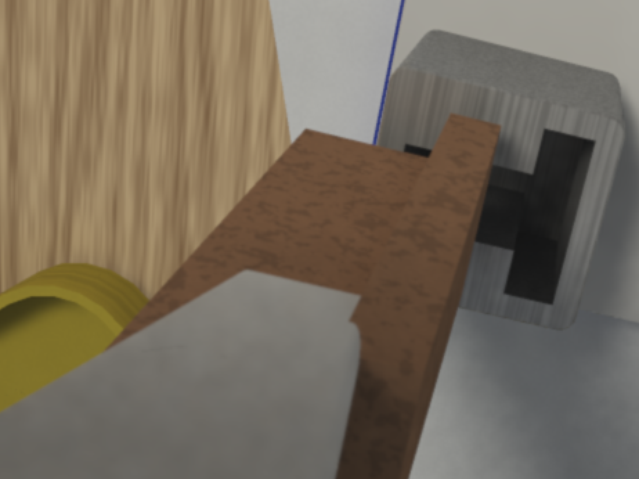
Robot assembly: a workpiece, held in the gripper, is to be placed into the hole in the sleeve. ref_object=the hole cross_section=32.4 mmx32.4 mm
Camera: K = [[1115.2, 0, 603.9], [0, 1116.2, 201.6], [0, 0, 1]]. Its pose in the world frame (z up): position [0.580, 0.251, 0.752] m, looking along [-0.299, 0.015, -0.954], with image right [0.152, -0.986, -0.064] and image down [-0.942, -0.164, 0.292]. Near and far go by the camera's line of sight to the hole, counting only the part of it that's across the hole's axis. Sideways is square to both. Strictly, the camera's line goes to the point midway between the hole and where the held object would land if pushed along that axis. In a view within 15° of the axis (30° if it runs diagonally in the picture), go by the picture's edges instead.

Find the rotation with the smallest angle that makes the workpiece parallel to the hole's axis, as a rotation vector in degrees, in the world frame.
[0, 2, 0]
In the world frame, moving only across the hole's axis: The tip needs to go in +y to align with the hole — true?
no
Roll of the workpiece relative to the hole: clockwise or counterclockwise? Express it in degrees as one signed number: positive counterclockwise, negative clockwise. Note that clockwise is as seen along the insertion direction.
0.0
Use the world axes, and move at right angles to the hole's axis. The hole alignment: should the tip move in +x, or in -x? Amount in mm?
2.8 mm -x
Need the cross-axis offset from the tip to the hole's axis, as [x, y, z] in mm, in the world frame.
[-2.8, -16.0, -1.3]
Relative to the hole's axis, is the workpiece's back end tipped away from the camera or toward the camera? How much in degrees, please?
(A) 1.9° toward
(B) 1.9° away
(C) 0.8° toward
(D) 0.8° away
B
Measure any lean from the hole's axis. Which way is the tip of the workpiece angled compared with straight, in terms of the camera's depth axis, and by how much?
Toward the camera, 1.9°
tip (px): (390, 189)
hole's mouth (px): (486, 204)
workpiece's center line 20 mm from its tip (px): (367, 232)
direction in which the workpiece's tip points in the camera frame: [0.00, -0.34, 0.94]
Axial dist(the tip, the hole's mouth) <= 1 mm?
no
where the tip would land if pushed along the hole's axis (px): (398, 176)
